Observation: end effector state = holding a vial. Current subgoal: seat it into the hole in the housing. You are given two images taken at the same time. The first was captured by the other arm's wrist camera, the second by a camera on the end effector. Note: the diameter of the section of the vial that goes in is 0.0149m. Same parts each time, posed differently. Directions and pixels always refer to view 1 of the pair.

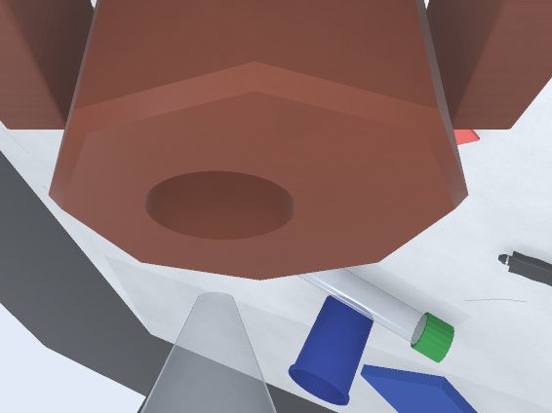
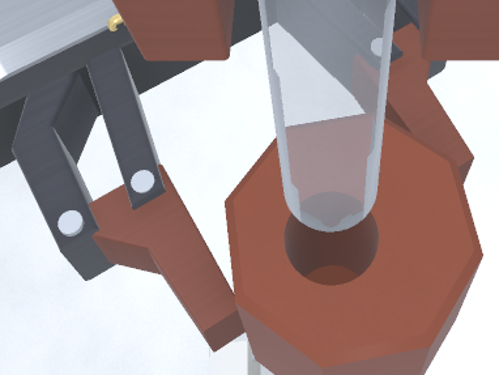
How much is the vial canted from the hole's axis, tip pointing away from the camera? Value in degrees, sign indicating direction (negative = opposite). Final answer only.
0
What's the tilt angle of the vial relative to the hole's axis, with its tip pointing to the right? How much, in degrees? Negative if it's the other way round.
0
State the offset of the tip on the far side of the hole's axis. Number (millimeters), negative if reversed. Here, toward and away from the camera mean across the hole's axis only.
0
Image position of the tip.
(215, 298)
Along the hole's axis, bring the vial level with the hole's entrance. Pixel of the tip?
(220, 208)
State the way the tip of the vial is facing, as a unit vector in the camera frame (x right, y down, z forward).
[0.00, -0.77, 0.64]

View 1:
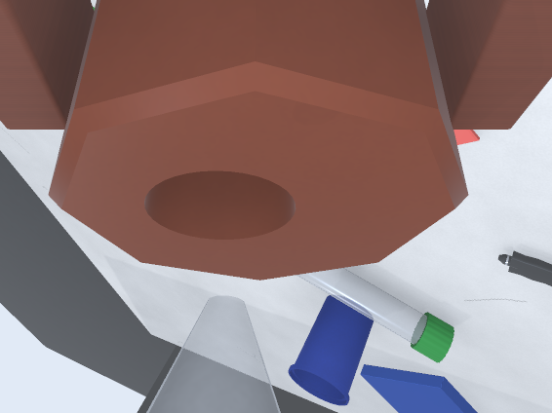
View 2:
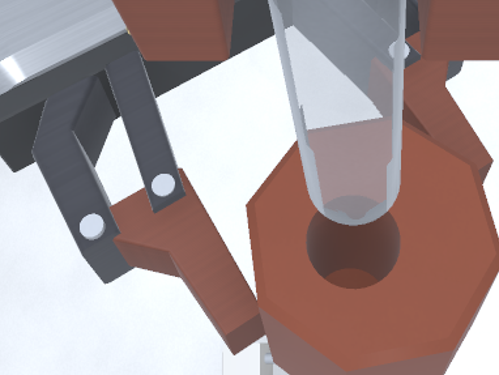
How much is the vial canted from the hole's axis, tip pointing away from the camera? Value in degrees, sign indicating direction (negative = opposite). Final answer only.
0
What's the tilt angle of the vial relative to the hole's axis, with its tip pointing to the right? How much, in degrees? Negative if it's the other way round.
3
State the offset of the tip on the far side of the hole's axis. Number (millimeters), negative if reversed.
-1
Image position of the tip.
(226, 302)
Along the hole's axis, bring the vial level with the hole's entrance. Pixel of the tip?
(230, 203)
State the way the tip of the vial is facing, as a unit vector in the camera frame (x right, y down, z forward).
[0.05, -0.76, 0.65]

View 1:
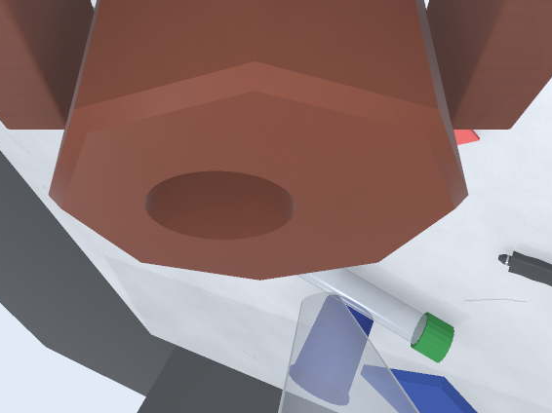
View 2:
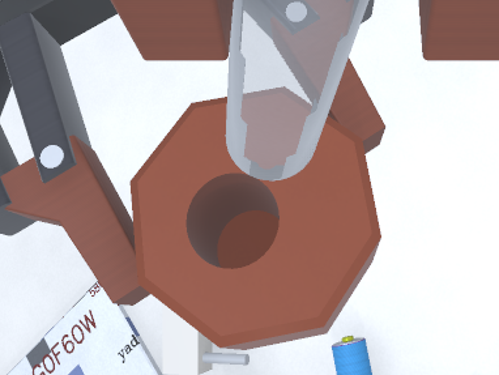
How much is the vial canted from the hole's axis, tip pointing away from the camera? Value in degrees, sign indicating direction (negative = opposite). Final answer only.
-1
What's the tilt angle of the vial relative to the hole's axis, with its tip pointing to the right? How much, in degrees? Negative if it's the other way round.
-9
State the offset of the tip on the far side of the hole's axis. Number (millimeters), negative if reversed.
-4
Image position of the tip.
(320, 298)
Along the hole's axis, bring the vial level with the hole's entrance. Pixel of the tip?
(314, 193)
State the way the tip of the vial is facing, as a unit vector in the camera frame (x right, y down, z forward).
[-0.15, -0.77, 0.62]

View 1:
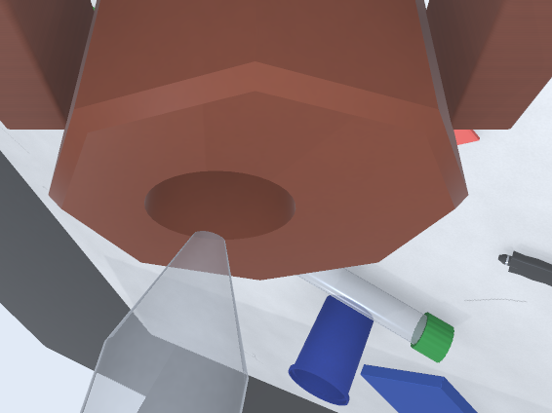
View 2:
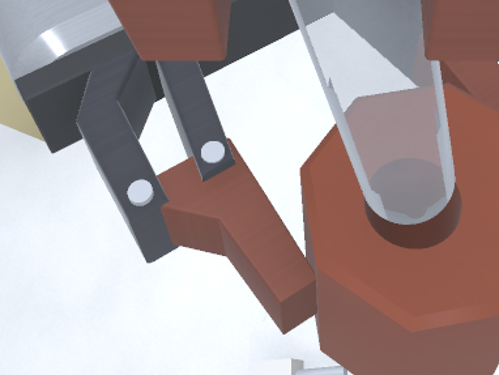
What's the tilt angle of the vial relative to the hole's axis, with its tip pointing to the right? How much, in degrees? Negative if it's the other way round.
11
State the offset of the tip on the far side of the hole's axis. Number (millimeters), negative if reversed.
2
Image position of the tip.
(209, 238)
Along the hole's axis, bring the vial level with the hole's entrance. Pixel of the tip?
(210, 216)
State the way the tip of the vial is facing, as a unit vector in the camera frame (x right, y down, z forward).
[0.19, -0.75, 0.64]
